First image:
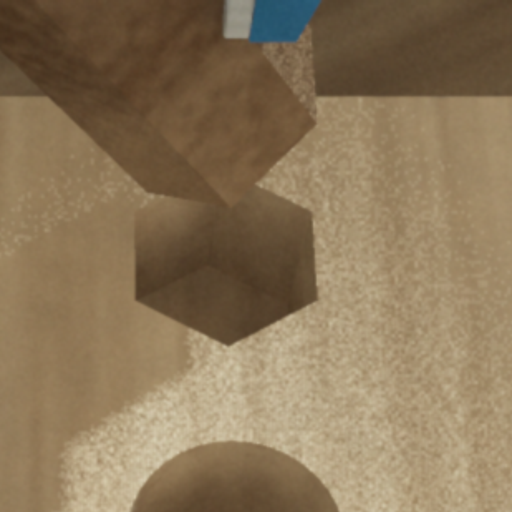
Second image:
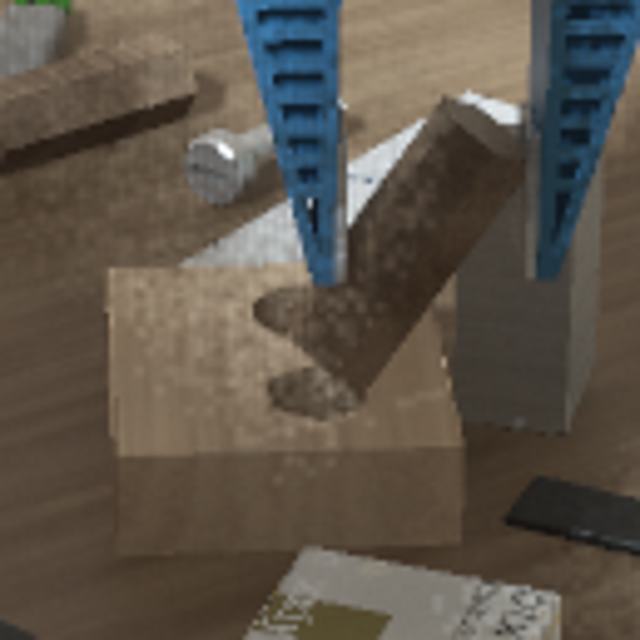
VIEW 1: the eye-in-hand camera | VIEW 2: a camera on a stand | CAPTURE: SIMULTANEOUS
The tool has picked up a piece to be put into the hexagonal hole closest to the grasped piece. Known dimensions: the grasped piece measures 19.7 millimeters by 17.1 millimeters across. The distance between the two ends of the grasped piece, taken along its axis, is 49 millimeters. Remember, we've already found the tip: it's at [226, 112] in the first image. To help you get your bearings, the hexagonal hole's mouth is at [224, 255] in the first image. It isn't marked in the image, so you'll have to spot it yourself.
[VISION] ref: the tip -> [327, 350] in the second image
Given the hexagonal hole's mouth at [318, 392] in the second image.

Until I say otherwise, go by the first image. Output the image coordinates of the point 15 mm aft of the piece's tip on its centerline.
[140, 11]
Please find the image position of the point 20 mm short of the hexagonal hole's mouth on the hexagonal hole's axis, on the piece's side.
[248, 111]
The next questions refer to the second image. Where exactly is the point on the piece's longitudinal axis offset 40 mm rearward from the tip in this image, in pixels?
[458, 171]
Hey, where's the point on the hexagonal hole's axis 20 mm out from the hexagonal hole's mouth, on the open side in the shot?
[320, 291]
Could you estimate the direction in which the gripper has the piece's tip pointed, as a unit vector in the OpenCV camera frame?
[-0.57, 0.79, 0.23]
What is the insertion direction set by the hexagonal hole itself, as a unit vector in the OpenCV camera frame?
[-0.04, 0.92, 0.40]
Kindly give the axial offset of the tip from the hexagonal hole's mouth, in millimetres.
12.1 mm
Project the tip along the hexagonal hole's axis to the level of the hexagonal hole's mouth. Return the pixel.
[326, 411]
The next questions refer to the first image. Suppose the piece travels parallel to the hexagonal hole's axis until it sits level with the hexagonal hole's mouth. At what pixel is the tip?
[214, 197]
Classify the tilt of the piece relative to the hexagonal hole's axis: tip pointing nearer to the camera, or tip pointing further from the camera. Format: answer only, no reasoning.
Further
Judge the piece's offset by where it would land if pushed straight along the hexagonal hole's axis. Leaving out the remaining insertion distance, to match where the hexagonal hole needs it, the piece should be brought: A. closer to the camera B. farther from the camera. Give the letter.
A
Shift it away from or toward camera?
Toward
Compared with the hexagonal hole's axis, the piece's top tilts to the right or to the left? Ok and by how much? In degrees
Left, 33°
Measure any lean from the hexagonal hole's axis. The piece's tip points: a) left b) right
b
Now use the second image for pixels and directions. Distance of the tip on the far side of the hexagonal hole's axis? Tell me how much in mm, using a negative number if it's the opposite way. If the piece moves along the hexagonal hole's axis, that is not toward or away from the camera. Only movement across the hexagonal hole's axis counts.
-6.6
